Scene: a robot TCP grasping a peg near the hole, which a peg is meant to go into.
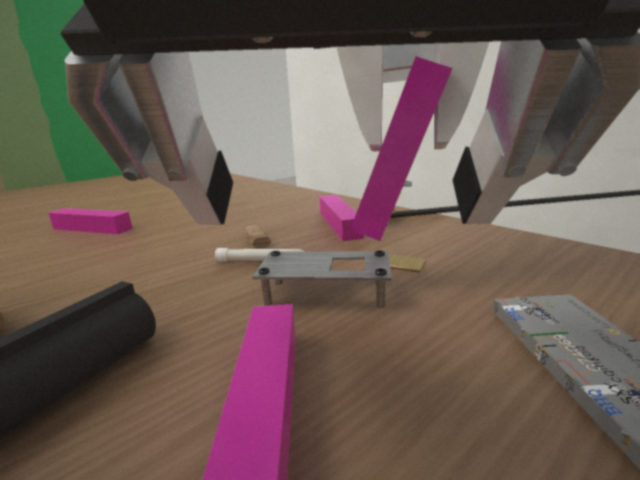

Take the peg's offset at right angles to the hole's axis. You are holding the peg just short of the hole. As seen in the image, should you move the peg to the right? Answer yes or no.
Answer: No
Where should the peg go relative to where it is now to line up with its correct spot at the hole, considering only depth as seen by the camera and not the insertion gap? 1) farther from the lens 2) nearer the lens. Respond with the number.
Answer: 2
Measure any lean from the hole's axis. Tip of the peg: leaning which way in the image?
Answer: Left
